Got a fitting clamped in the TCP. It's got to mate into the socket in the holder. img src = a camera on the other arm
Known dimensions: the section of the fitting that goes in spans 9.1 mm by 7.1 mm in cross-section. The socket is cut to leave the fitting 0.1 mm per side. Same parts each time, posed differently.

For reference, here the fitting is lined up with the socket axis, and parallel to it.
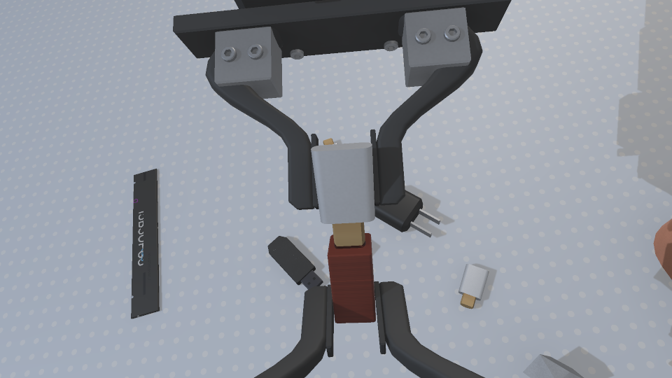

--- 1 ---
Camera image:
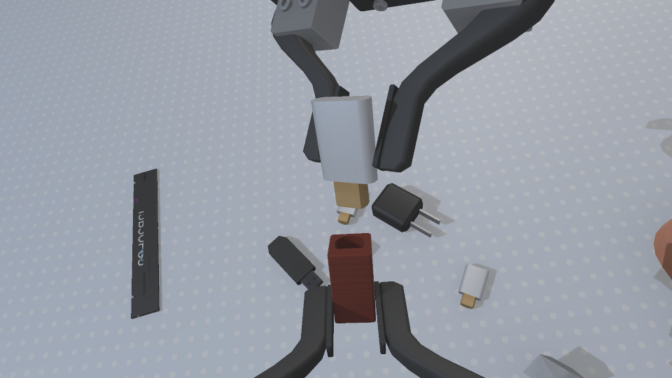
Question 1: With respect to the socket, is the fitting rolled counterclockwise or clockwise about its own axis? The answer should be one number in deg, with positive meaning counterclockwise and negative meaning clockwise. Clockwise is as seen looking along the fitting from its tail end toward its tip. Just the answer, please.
-26

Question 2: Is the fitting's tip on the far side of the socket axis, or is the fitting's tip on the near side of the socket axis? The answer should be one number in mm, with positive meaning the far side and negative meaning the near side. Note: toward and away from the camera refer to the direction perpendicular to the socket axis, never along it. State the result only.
-2

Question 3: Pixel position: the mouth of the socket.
(349, 243)

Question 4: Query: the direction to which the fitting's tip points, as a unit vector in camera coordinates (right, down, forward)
[0.12, 0.92, 0.38]

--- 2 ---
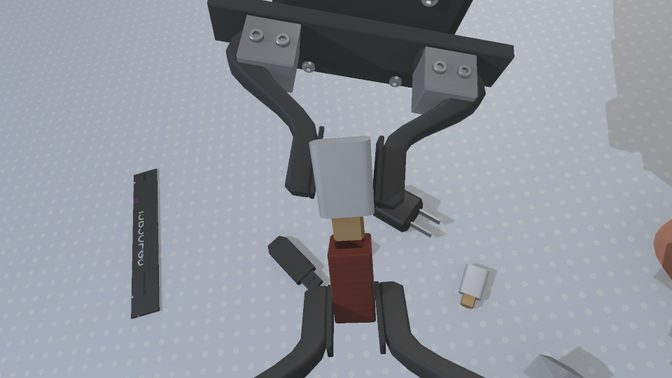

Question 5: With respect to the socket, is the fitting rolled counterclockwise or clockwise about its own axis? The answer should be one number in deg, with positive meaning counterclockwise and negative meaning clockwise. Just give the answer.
0

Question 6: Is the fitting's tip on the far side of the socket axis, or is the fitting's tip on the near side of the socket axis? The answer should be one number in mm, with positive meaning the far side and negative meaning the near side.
0

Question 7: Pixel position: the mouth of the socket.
(349, 243)

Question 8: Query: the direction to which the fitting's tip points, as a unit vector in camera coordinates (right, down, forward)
[0.10, 0.92, 0.38]

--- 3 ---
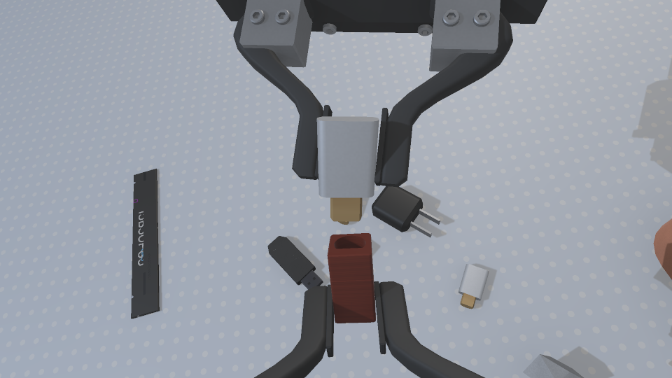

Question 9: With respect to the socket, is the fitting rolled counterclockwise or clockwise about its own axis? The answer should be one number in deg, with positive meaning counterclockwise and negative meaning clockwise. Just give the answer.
+4

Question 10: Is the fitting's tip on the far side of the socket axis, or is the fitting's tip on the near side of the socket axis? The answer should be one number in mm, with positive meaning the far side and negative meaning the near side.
+2

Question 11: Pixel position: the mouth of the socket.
(349, 243)

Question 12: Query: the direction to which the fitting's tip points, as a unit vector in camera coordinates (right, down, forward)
[-0.01, 0.92, 0.38]

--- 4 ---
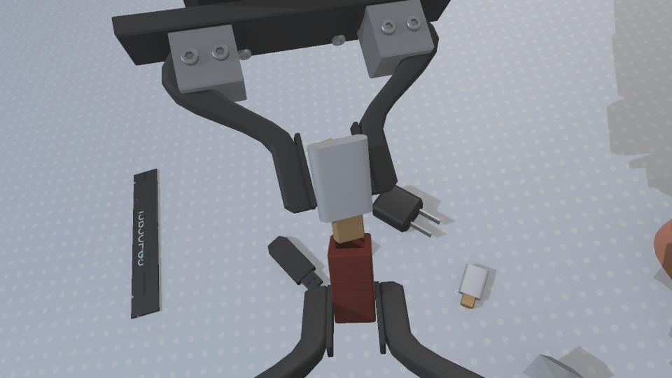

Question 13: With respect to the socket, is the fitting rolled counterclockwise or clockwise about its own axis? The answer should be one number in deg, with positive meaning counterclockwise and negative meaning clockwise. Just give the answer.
+19

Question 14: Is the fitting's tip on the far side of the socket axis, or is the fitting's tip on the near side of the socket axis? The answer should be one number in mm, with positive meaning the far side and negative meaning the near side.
0

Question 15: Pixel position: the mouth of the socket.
(349, 243)

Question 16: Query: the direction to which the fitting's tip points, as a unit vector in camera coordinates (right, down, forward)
[0.12, 0.91, 0.41]

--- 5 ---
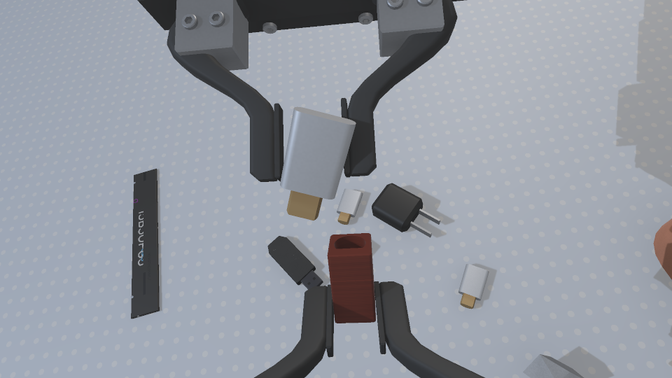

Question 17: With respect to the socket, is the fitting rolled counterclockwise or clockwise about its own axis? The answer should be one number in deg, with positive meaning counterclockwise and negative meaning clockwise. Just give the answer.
0

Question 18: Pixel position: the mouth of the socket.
(349, 243)

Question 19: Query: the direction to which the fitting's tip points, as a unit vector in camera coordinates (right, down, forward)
[-0.23, 0.89, 0.39]

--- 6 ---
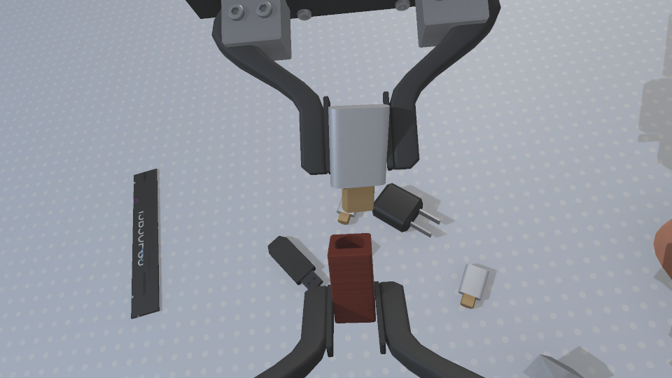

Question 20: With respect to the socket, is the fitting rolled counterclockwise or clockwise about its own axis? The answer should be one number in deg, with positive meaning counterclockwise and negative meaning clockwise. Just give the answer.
+16

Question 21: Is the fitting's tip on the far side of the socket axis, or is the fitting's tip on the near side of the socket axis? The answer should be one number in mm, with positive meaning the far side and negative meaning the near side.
+1

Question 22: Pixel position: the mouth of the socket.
(349, 243)

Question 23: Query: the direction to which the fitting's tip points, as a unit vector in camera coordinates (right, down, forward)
[0.01, 0.94, 0.35]
